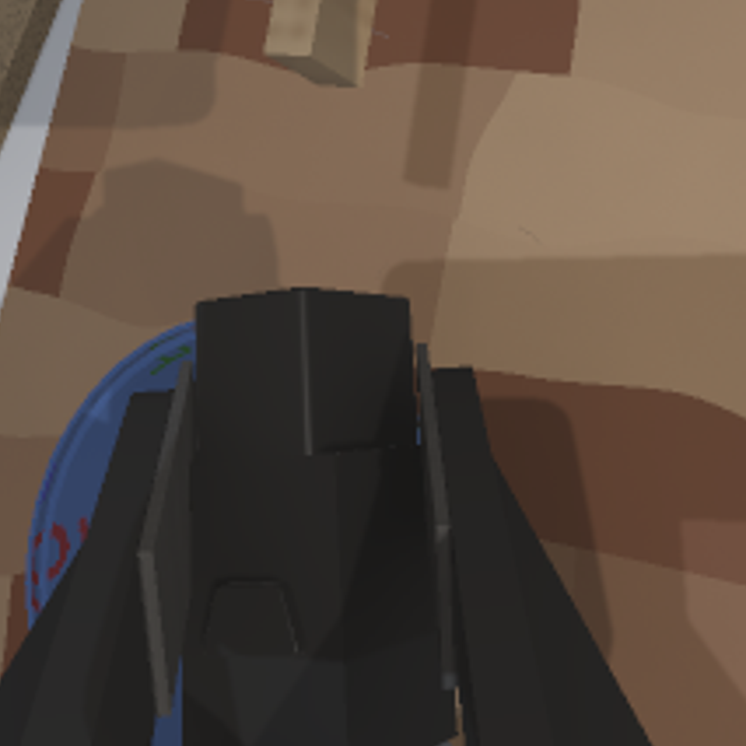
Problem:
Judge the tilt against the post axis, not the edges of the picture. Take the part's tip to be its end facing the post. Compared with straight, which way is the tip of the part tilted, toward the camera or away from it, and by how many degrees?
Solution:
Away from the camera, 4°
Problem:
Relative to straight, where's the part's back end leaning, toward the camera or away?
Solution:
It's leaning toward the camera.
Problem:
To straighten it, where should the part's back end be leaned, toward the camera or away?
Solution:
It should be leaned away from the camera.
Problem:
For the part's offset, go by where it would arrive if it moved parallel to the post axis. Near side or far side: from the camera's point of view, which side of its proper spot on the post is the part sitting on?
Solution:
Near side
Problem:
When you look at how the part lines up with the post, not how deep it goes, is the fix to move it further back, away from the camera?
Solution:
Yes
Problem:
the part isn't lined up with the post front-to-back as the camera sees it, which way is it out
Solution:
forward, toward the camera
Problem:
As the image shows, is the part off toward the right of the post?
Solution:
Yes
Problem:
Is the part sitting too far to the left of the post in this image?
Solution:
No
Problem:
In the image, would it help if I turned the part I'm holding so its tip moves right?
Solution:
Yes
